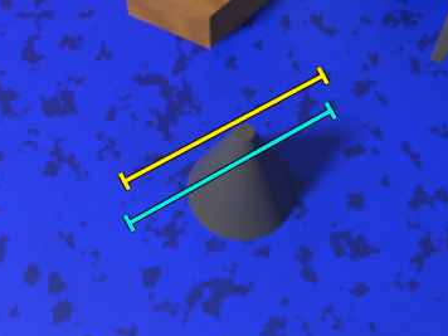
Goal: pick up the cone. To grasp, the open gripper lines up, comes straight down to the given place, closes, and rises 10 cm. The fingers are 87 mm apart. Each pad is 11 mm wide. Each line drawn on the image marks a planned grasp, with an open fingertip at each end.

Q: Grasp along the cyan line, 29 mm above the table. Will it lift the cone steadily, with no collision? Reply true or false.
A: true
